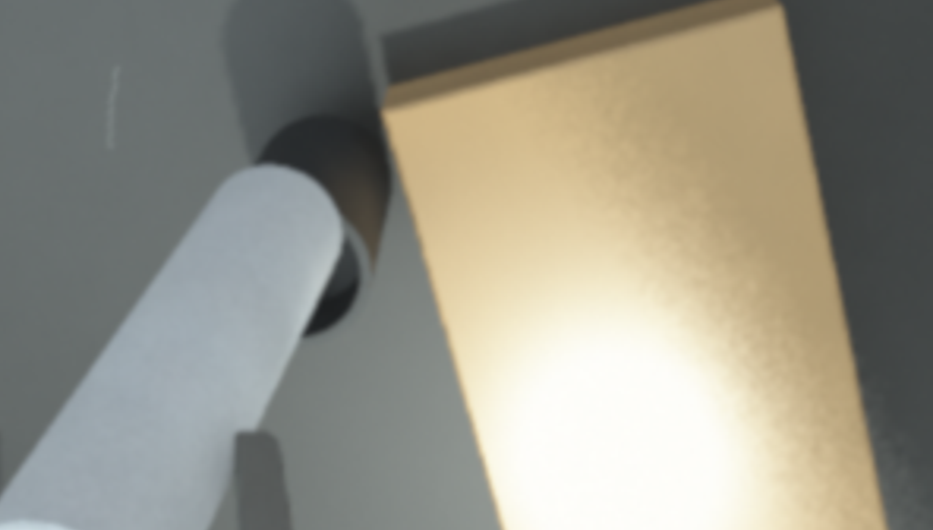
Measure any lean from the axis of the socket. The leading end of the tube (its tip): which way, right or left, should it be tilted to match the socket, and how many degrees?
Left, 3.7°
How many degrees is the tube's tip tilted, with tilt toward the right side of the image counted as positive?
3.7°
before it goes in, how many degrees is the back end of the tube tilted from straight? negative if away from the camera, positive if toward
-5.2°
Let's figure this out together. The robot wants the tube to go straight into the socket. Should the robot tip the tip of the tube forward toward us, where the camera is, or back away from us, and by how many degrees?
Back away from us, 5.2 degrees.
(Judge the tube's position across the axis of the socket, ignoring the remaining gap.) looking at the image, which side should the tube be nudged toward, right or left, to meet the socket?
right
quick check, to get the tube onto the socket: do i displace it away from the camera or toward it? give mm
away from the camera, 8.4 mm
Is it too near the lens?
Yes
